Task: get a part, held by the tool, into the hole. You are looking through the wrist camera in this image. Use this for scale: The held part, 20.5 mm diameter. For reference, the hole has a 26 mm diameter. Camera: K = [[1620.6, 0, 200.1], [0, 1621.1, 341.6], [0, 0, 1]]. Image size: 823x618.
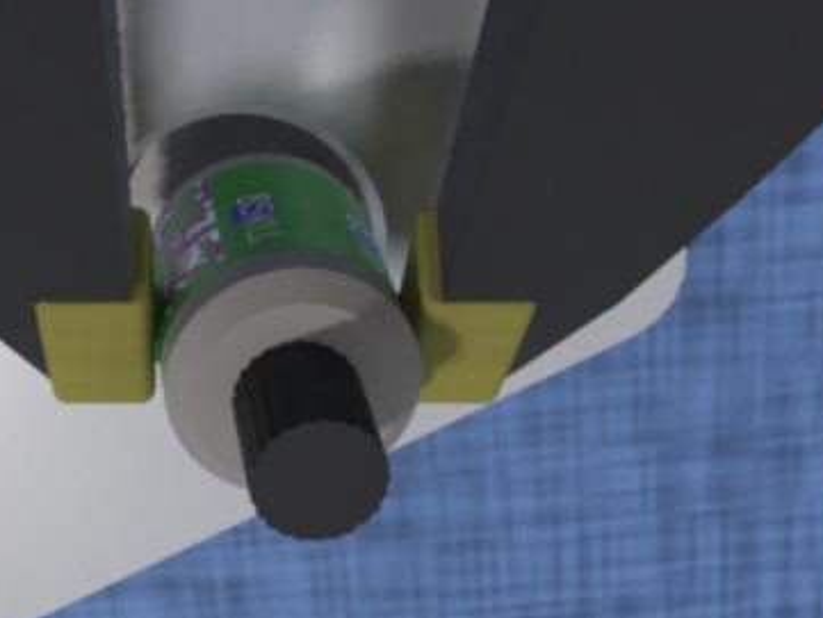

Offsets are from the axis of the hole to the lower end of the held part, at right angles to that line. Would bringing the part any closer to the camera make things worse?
Yes

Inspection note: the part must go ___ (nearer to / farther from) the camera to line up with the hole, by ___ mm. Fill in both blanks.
Farther from, 1 mm

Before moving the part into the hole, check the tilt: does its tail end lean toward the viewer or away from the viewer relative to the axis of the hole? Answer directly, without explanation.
Away

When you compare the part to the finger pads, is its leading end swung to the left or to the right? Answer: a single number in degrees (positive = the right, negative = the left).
-4.7

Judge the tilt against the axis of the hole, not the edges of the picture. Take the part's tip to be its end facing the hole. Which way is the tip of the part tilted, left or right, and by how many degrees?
Left, 4.1 degrees

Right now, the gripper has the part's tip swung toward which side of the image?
Left
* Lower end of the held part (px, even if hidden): x=256, y=248
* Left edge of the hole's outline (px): x=104, y=260
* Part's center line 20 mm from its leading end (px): x=284, y=350
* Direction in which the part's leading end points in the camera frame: [-0.08, -0.47, 0.88]
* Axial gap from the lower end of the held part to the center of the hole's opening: 5 mm
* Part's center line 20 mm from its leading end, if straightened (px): x=264, y=326
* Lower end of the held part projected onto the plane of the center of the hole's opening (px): x=255, y=232
